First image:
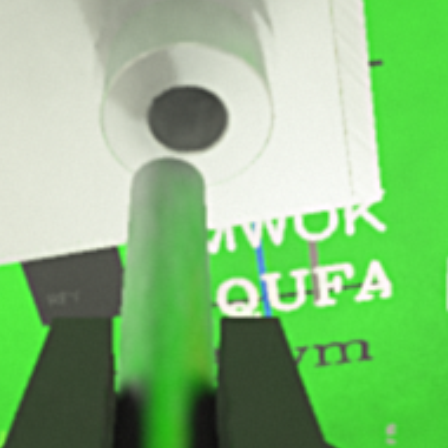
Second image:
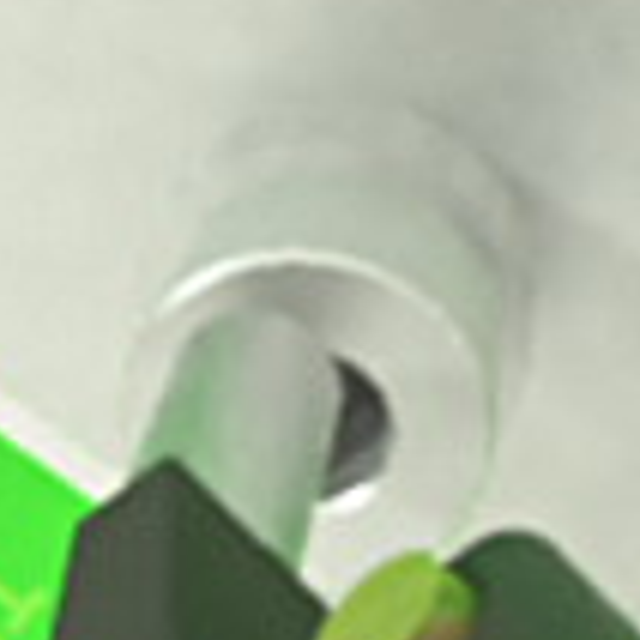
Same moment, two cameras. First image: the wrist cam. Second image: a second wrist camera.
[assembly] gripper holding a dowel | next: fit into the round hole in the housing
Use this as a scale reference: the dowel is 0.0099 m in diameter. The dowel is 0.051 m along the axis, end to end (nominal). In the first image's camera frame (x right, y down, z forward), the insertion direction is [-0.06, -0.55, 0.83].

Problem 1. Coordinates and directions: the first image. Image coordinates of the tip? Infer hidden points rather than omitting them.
[168, 180]
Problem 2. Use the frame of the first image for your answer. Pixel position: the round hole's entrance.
[187, 121]
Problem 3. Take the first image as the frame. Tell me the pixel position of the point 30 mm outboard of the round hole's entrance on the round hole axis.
[191, 277]
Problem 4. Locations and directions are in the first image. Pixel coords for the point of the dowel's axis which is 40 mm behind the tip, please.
[166, 439]
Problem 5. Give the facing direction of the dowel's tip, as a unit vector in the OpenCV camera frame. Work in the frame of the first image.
[-0.06, -0.55, 0.83]
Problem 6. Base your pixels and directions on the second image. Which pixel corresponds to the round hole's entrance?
[303, 430]
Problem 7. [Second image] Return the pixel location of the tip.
[258, 376]
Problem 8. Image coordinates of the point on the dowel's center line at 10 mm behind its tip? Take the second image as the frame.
[232, 458]
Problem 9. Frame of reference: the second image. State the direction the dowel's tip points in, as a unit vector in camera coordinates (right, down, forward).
[0.12, -0.32, 0.94]
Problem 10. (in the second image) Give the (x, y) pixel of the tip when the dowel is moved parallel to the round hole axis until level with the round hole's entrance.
[271, 337]
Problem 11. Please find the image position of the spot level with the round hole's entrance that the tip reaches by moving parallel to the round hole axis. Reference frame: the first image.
[168, 157]
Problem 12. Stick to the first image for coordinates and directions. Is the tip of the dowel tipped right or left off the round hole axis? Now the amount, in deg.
0°
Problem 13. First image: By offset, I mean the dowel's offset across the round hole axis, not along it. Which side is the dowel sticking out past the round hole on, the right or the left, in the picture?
left
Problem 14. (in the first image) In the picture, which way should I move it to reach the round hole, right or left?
right
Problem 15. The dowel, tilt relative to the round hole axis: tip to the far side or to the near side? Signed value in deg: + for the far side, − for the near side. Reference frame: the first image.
0
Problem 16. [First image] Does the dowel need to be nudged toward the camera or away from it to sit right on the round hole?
Toward it
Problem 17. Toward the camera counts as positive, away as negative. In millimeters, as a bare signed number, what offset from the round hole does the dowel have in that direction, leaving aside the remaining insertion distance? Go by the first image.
-5.9
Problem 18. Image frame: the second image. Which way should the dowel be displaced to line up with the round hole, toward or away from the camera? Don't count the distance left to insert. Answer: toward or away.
away
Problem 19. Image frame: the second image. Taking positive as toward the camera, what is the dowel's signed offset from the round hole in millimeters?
+5.5 mm
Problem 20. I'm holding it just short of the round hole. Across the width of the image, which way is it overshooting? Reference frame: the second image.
To the left.
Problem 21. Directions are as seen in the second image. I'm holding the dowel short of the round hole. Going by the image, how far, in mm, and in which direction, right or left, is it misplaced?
3.4 mm, left
